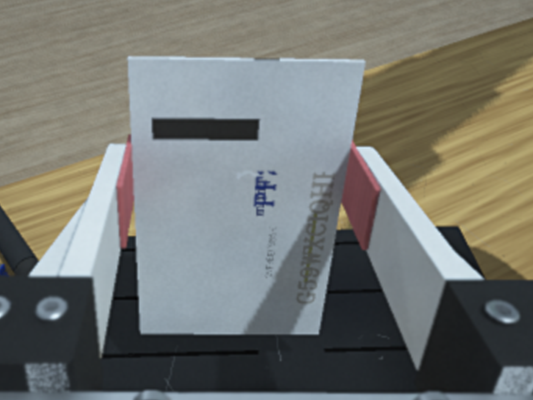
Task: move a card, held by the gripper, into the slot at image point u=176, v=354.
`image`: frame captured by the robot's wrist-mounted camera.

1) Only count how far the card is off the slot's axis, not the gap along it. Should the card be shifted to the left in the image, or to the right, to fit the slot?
It should be shifted to the left.
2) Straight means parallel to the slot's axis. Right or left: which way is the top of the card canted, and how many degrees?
Right, 4.2 degrees
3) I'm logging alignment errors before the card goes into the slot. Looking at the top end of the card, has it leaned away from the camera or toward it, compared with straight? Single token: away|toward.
away
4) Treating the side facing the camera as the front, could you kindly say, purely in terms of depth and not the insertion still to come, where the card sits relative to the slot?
In front of it
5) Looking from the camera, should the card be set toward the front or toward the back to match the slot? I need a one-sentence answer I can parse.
It should be set toward the back.
